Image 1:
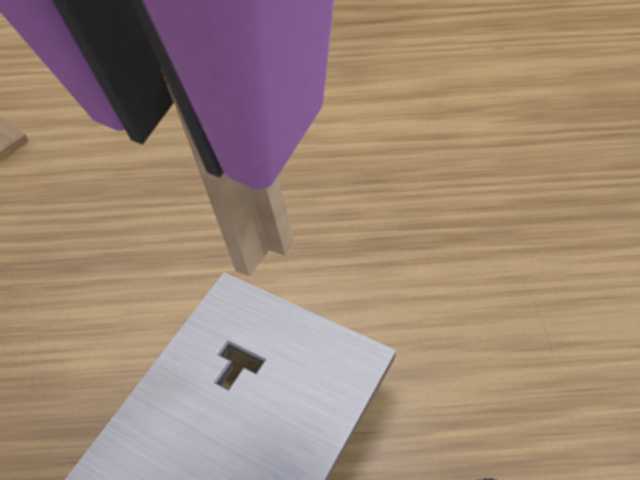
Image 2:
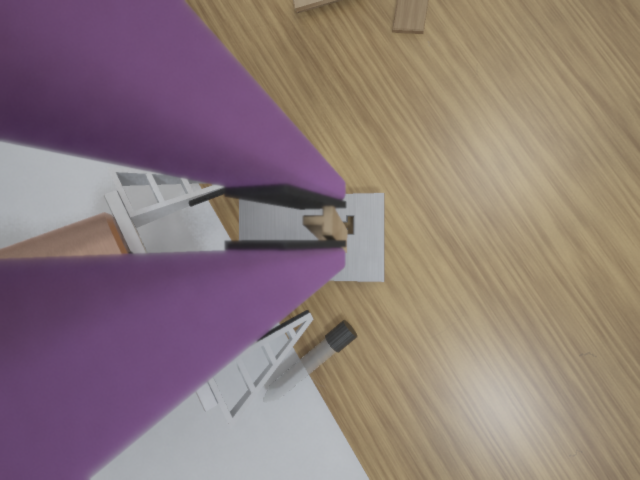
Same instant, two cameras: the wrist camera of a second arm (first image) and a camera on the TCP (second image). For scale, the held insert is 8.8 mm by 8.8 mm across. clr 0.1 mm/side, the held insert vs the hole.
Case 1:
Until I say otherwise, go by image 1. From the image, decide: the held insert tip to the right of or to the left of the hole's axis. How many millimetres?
8.4 mm right
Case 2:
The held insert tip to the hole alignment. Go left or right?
Left
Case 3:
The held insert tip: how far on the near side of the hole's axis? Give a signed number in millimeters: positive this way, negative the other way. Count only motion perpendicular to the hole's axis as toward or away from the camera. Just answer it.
4.8
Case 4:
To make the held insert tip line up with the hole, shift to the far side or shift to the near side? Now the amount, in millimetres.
4.8 mm to the far side
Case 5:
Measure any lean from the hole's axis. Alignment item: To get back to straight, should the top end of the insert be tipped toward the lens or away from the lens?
The top end should be tipped 6° toward the lens.
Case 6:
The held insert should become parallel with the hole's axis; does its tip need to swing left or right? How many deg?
6° left
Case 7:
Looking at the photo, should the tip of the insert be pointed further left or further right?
It should be pointed further left.
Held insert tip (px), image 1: (258, 256)
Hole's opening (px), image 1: (234, 367)
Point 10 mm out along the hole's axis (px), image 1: (227, 343)
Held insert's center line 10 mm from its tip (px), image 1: (244, 213)
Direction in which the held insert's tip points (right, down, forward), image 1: [0.15, 0.67, 0.73]
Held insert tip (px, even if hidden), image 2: (336, 241)
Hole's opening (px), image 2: (344, 224)
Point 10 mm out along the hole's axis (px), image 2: (341, 223)
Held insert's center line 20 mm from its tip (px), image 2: (327, 232)
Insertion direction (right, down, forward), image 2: [0.19, 0.03, 0.98]
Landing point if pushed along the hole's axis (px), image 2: (348, 243)
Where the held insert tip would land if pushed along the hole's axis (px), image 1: (278, 379)
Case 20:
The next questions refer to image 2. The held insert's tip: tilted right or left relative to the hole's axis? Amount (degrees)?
1° left
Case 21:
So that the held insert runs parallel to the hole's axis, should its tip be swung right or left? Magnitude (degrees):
1° right
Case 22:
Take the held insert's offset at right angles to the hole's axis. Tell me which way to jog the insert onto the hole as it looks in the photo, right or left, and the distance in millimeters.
Left, 2.1 millimeters
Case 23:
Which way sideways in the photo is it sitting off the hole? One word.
right
